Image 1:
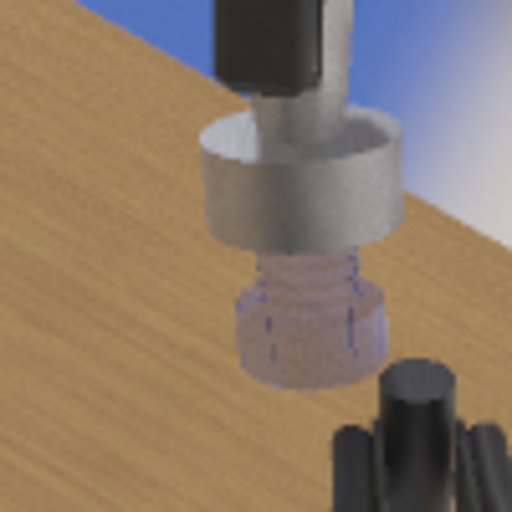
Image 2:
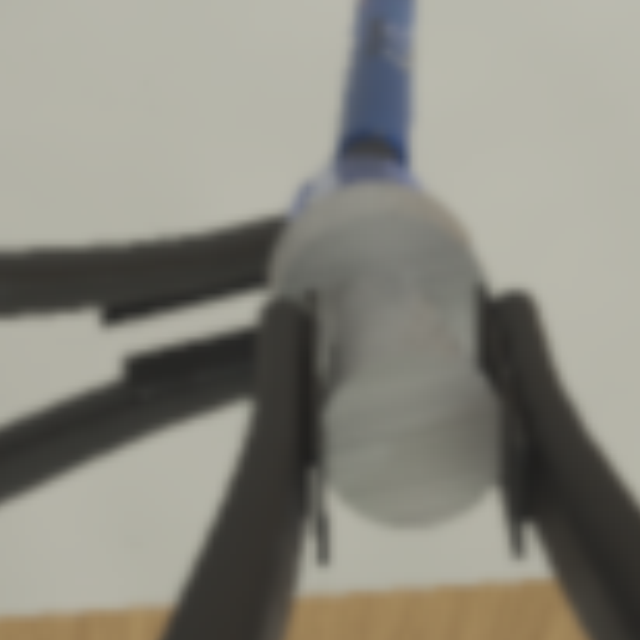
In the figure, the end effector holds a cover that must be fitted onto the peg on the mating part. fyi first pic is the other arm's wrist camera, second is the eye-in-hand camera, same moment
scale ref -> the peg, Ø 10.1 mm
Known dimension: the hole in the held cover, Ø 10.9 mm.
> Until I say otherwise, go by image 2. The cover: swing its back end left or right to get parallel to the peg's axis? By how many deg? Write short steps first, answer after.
Leading end at (361, 225)
50 mm back along its center line: (400, 386)
If it were straight, that would be at (343, 411)
The difference has a component of 53.6 px right
At about 9.65 px/mm, that's 53.6 / 9.65 = 5.6 mm
Its back end leans asin(5.6 / 50) = 6° that way, so its leading end points left
=> Left, 6°

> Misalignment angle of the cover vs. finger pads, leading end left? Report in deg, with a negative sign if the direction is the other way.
2

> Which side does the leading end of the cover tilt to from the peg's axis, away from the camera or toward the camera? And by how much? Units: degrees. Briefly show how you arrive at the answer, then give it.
If it were straight, the cover would be seen about 23° from end-on
It's seen about 20° from end-on
Its back end leans 23 - 20 = 3° toward the camera, so its leading end points away from the camera
=> Away, 3°

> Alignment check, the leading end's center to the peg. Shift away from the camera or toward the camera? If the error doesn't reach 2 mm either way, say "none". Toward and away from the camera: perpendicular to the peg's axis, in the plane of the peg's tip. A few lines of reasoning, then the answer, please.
Image 2: leading end at (361, 225), peg at (358, 318)
Image 1: leading end at (313, 358), peg at (417, 379)
Let g be the gap along the axis, d the offset away from image 2's camera, and s the offset to the right in image 2
s ≈ -0.7 mm
In image 2 it looks -12.0 mm out along the axis: 0.43 g + 0.9 d = -12.0
In image 1 it looks 2.5 mm out along the axis: 0.83 g - 0.13 d + 0.54 s = 2.5
Solving: g = 1.3 mm, d = -13.9 mm
=> Away
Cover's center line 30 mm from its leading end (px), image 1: (301, 141)
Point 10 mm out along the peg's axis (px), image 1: (418, 313)
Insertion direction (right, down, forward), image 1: [0.01, 0.91, 0.42]
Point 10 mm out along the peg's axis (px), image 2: (355, 352)
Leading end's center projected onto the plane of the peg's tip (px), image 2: (361, 221)
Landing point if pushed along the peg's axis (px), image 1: (313, 366)

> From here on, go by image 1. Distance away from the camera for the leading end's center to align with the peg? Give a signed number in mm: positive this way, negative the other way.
-3.2

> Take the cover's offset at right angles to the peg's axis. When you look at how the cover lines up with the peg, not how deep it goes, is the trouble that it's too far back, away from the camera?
Yes
